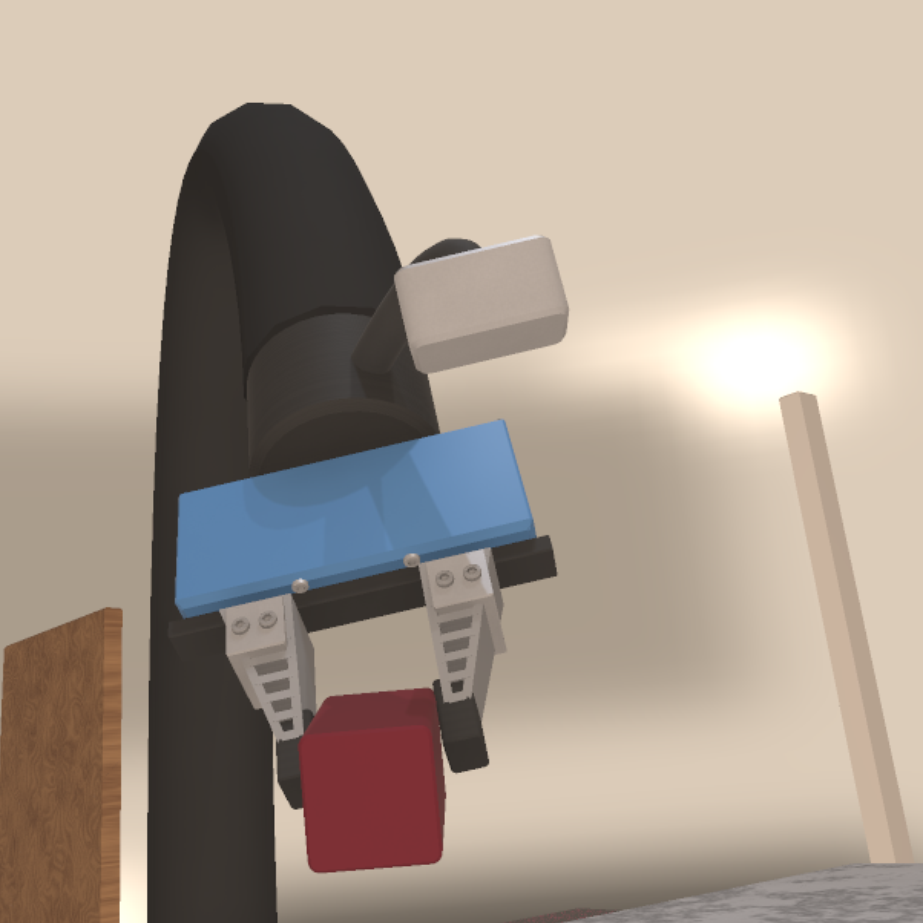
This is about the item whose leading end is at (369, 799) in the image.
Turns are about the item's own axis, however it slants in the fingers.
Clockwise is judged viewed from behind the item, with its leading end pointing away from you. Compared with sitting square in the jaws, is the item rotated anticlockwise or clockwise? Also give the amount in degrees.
anticlockwise, 8°
